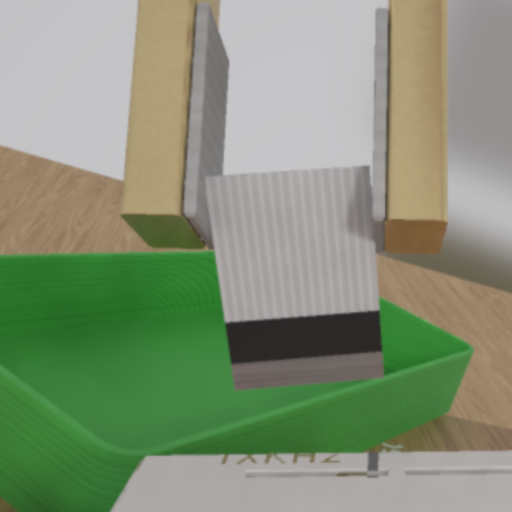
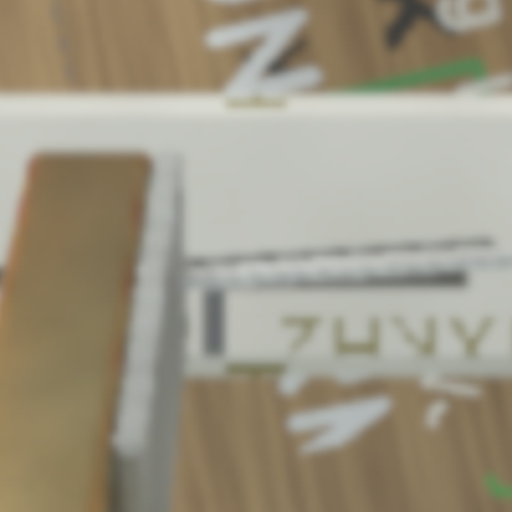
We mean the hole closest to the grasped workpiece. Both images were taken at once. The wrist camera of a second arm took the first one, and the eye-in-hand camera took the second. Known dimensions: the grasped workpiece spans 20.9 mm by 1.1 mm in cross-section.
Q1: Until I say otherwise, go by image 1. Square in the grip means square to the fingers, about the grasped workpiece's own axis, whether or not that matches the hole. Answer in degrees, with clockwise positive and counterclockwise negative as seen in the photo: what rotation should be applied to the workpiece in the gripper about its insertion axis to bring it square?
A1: +4°
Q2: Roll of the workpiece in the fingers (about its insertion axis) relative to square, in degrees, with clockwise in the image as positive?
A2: -4°
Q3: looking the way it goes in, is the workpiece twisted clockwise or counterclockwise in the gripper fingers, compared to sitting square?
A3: counterclockwise
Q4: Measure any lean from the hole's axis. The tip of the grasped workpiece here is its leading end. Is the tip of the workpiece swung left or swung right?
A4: It's swung right.
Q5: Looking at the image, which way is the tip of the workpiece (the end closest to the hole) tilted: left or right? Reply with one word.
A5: right
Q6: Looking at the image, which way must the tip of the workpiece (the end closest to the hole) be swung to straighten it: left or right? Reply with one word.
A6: left
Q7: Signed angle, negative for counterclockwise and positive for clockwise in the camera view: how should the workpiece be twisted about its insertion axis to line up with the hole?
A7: 4°
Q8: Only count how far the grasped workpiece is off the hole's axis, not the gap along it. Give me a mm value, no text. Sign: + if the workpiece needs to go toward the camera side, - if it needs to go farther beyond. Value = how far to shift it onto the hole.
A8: -2.3
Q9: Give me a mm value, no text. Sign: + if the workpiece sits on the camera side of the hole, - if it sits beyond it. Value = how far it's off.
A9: 2.3
